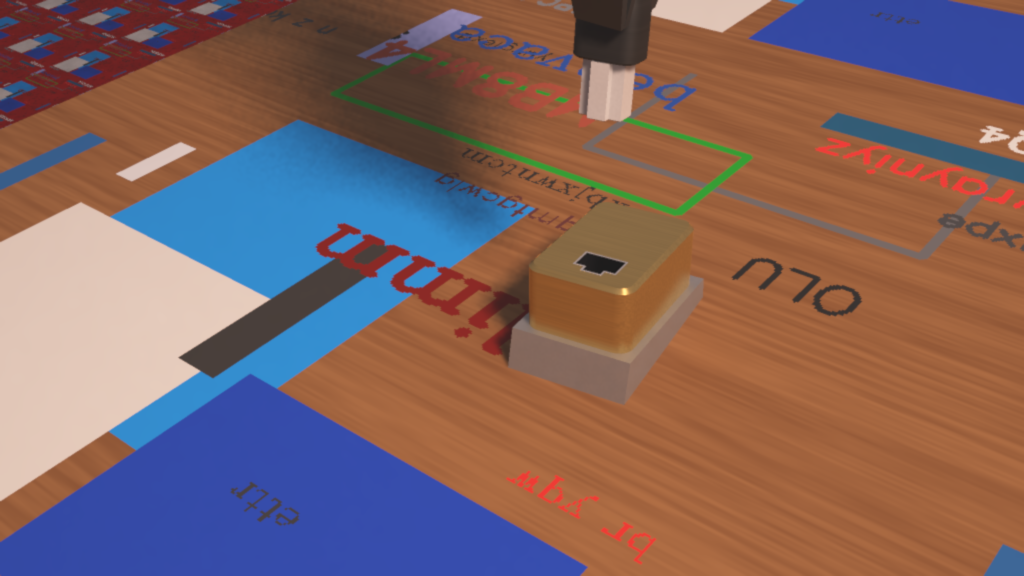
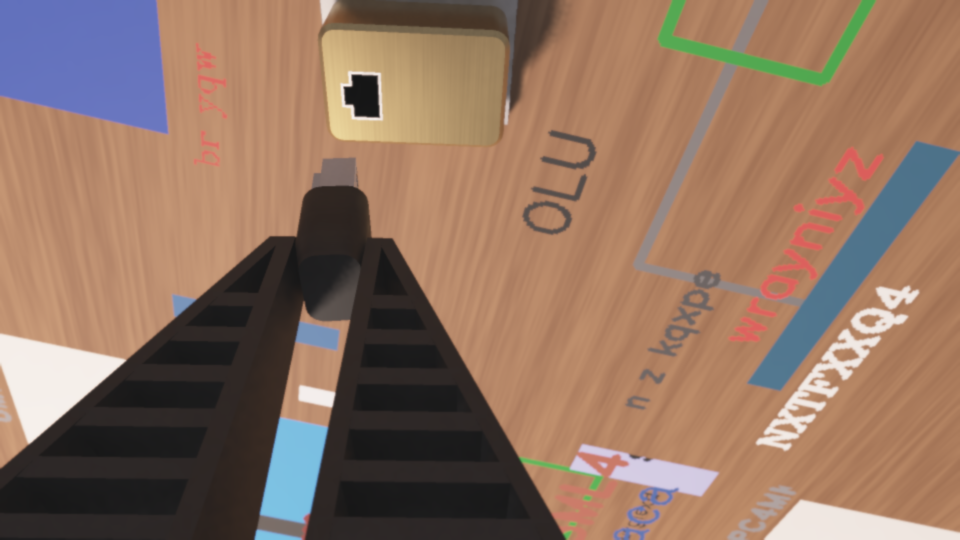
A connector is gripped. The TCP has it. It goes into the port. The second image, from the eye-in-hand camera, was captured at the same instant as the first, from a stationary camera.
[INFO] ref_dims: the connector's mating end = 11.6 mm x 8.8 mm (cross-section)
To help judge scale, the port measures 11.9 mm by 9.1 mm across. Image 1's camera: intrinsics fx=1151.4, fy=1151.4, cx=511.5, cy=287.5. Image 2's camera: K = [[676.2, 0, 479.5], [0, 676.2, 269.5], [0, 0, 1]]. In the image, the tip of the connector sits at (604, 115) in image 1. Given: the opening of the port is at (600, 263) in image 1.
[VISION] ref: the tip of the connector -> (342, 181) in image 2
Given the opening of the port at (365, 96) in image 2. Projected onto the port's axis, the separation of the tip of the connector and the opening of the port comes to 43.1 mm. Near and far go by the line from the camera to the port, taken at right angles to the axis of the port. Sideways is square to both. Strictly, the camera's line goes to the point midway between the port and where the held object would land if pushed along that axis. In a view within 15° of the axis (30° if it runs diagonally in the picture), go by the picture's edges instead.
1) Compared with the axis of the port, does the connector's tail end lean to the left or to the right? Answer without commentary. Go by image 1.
right
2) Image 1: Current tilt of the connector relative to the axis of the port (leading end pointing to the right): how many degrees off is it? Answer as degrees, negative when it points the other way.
-3
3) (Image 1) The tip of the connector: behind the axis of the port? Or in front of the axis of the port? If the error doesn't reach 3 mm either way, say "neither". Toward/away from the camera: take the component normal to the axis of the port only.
neither
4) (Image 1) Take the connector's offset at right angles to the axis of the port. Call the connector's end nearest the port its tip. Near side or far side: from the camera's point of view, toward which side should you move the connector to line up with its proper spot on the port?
Near side
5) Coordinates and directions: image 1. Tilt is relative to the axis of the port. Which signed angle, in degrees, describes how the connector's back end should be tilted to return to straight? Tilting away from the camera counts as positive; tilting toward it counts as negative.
-5°
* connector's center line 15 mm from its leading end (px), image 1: (609, 57)
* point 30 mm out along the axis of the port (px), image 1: (604, 163)
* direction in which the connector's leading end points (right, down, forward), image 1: [-0.05, 0.90, 0.43]
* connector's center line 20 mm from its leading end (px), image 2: (337, 239)
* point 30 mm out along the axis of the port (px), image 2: (349, 153)
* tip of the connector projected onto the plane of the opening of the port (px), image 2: (367, 94)
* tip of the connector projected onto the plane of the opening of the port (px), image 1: (599, 261)
